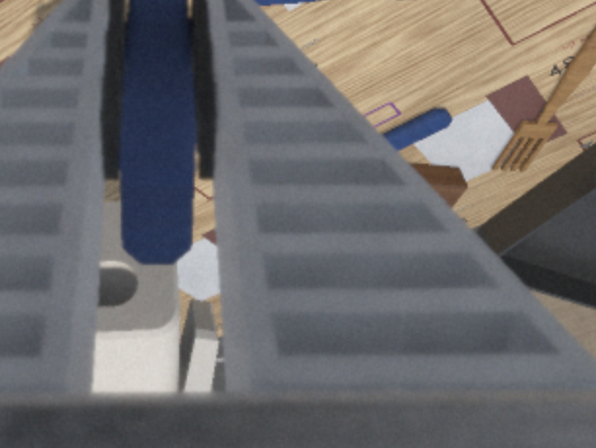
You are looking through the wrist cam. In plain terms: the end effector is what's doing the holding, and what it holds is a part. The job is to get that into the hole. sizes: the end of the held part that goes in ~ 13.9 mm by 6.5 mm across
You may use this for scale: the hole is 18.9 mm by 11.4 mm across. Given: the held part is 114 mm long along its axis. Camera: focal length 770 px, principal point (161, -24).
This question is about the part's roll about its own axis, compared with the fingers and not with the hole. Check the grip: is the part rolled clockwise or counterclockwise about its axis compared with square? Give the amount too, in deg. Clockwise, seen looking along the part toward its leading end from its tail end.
0 degrees

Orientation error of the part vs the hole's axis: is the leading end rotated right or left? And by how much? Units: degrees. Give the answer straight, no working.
Left, 1 degree

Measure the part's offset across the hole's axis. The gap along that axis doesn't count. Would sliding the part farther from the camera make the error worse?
No

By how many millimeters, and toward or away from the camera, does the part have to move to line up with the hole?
10.0 mm away from the camera.

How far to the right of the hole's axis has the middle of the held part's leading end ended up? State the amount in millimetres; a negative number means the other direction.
13.0

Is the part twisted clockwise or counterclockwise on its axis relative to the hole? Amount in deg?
Clockwise, 2 degrees

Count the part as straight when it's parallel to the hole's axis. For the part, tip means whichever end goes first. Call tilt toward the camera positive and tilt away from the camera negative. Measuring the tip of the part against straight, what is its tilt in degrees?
+6°
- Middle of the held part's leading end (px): (156, 257)
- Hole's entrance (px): (95, 283)
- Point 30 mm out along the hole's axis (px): (88, 193)
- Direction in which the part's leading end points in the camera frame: [-0.01, 0.89, 0.46]
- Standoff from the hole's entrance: 21.7 mm
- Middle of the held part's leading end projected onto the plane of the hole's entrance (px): (157, 321)
